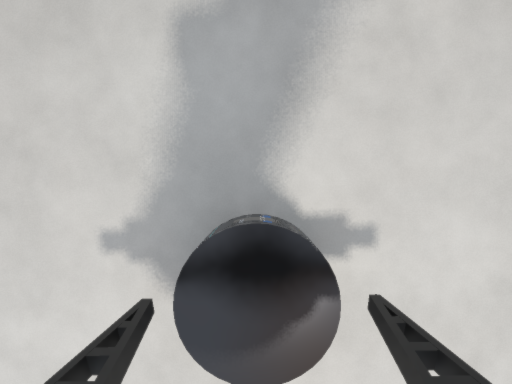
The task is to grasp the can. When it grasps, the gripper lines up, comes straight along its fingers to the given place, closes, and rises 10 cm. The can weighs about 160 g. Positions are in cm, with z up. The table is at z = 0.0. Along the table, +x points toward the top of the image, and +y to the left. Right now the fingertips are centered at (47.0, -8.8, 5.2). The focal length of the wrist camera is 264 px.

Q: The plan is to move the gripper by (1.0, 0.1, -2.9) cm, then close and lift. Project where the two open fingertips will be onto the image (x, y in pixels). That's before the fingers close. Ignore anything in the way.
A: (171, 263) and (344, 259)

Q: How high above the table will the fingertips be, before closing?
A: 2.4 cm

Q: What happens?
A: It's held firmly, and lifts cleanly.
